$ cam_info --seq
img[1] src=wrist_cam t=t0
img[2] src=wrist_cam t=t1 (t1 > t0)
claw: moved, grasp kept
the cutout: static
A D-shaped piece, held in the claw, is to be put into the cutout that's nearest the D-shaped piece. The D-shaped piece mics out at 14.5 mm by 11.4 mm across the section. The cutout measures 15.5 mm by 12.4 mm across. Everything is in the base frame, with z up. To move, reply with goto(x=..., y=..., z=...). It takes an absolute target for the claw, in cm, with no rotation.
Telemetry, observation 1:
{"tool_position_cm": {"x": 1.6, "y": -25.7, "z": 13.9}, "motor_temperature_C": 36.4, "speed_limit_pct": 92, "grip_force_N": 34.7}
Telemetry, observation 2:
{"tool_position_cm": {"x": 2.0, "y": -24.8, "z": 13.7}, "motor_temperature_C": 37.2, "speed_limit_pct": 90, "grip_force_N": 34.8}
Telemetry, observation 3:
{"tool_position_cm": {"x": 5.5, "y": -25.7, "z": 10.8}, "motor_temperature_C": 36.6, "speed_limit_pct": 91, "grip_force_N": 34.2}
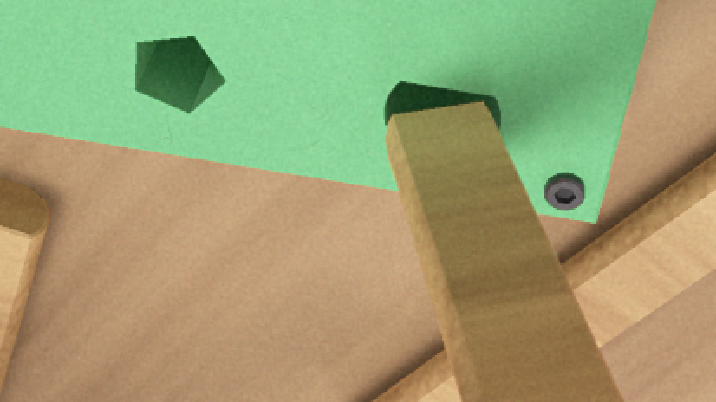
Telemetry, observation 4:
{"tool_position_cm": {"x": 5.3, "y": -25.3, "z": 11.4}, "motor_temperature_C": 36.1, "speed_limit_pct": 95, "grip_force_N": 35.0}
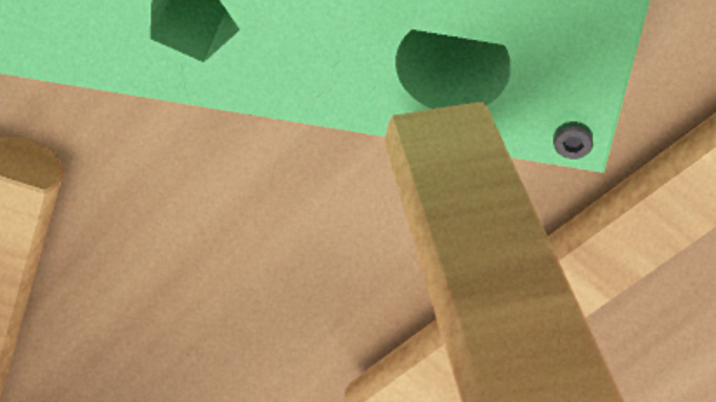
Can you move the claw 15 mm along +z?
goto(x=5.3, y=-25.3, z=12.9)

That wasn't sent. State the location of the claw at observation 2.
{"x": 2.0, "y": -24.8, "z": 13.7}
